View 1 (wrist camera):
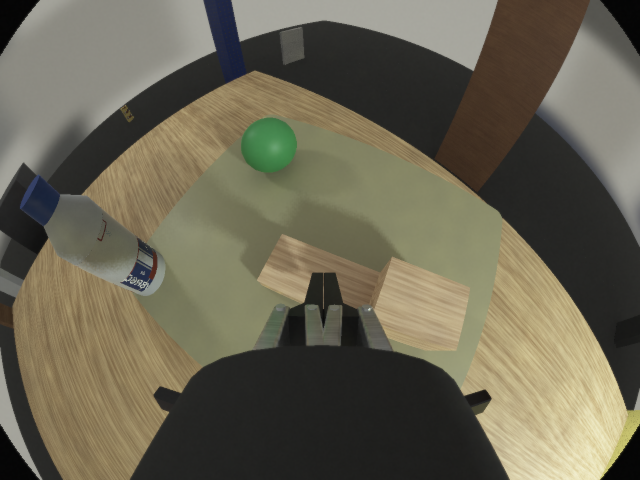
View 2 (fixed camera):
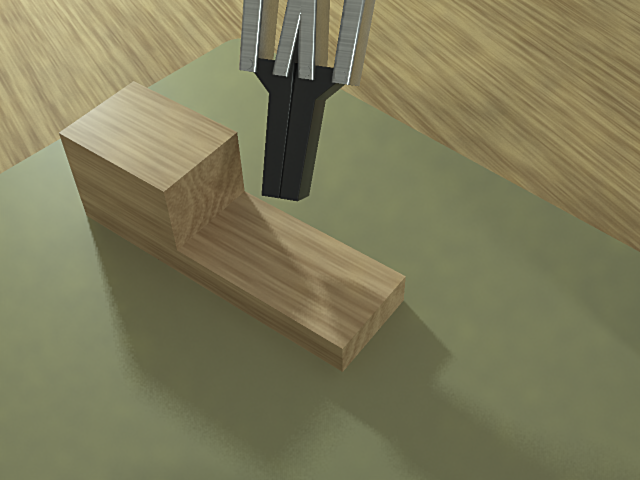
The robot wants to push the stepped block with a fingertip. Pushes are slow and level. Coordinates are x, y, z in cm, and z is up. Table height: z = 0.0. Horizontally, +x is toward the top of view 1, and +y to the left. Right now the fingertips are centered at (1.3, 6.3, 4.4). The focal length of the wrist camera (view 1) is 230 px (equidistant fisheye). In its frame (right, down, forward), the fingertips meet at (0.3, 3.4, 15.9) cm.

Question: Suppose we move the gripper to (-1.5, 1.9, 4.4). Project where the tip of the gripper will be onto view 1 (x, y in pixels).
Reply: (387, 324)

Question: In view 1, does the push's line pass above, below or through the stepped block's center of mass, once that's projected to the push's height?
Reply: Below it

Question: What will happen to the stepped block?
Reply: It slides, and turns counterclockwise by about 20° (seen from above).

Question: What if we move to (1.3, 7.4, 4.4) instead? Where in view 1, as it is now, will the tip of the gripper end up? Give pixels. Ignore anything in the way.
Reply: (308, 287)

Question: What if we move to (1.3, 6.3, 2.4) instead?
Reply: (323, 293)

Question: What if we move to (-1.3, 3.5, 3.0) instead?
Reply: (361, 325)

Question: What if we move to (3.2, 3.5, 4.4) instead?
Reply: (362, 261)
